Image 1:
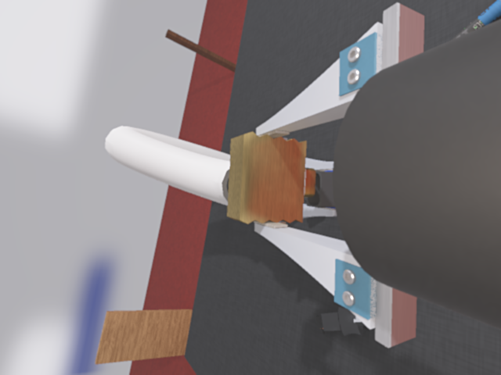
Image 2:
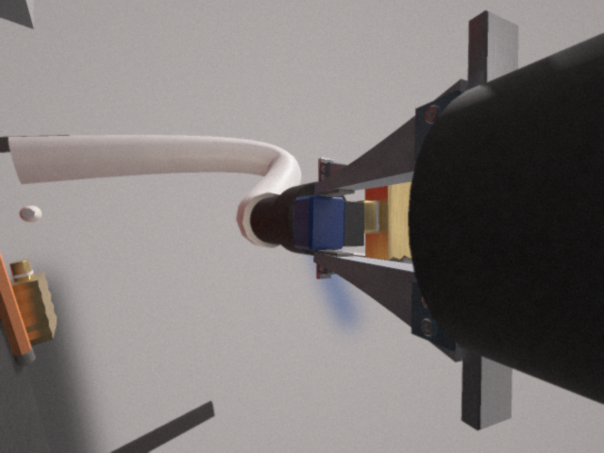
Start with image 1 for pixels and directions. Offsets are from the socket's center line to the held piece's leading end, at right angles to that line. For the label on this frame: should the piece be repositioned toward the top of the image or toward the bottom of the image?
Bottom

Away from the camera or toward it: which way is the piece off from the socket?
toward

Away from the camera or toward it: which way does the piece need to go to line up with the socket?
away

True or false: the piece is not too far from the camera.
True

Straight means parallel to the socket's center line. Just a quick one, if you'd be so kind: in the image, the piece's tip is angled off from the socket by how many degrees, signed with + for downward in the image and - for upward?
+2°
